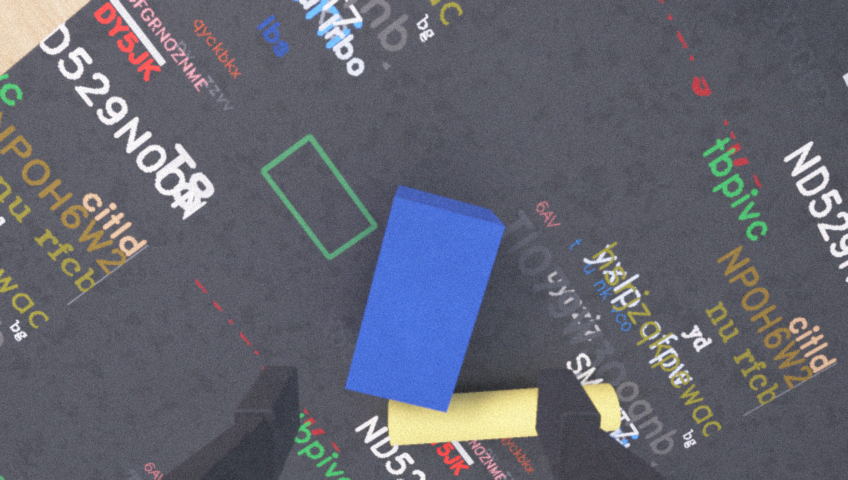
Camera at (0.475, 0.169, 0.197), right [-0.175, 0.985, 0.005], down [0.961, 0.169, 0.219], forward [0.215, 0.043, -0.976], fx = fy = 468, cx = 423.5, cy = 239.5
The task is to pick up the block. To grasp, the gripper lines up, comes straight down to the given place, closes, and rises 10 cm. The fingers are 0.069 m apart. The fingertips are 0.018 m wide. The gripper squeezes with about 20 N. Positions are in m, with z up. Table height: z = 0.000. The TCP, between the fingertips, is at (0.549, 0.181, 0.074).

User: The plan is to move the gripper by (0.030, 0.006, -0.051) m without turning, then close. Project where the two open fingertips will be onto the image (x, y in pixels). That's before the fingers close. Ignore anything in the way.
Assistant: (338, 395) and (505, 397)

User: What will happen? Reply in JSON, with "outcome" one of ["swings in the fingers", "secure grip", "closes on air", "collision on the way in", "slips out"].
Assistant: {"outcome": "slips out"}

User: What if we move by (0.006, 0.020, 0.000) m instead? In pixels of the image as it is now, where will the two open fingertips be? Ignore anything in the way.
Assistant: (363, 427) and (596, 429)

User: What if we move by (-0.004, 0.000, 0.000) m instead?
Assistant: (301, 386) and (539, 388)
